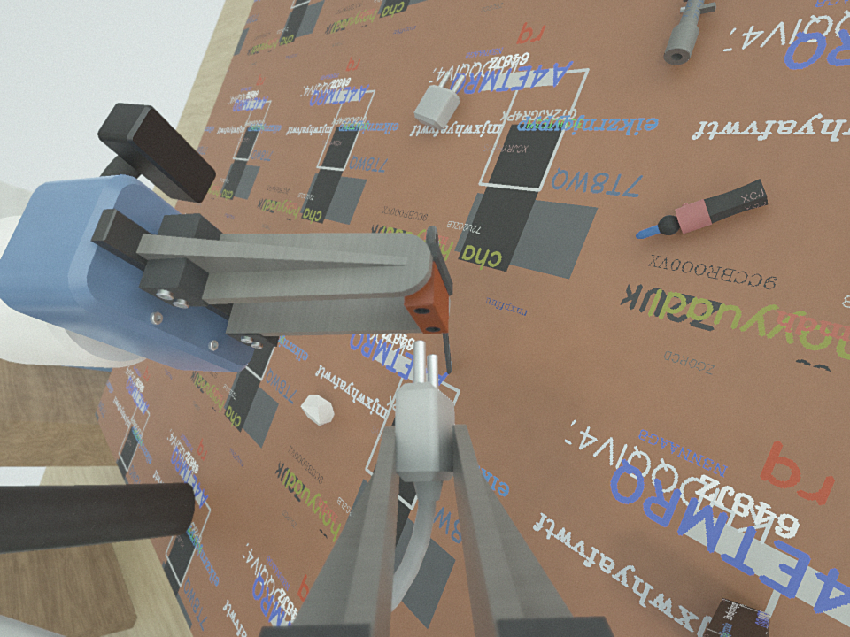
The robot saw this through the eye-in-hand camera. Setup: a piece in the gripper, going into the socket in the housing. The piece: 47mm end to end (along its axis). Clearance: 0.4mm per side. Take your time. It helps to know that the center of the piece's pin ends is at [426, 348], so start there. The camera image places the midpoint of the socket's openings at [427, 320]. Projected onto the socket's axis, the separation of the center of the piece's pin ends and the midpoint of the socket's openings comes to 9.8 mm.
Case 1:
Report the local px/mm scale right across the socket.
2.7

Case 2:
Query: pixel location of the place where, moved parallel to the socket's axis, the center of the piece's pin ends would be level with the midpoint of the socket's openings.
[426, 324]

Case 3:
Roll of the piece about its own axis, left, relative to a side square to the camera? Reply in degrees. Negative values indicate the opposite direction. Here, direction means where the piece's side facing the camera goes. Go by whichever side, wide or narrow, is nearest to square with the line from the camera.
14.2

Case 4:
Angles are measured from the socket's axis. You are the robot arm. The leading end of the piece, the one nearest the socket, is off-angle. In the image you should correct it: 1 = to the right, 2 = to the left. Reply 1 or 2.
1

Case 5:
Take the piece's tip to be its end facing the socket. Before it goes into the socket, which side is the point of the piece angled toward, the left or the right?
It's angled toward the left.

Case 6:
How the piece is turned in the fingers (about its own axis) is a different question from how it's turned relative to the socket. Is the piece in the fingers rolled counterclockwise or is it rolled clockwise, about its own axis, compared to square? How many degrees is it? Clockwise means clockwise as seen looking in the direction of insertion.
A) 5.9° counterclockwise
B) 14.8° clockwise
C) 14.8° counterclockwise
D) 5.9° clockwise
C

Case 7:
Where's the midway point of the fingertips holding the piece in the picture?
[425, 444]

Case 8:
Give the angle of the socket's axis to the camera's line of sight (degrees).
68.6

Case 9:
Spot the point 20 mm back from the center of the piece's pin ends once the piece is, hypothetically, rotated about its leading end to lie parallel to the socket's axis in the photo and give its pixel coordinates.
[424, 402]

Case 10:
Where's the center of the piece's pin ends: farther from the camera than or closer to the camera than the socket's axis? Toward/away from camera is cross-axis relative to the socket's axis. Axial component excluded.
Farther

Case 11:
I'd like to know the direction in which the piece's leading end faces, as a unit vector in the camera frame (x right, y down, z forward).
[-0.01, -0.94, 0.34]

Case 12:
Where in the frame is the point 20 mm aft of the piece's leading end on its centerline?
[427, 402]
